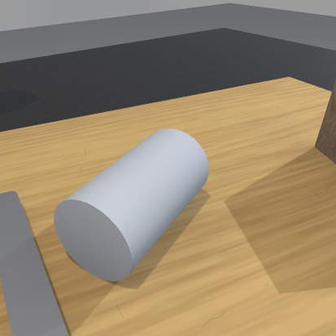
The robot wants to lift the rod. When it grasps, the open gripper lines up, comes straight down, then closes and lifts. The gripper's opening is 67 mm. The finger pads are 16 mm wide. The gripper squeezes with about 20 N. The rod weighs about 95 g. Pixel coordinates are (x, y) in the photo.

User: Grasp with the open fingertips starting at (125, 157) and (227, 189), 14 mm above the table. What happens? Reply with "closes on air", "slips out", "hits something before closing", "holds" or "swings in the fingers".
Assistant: holds
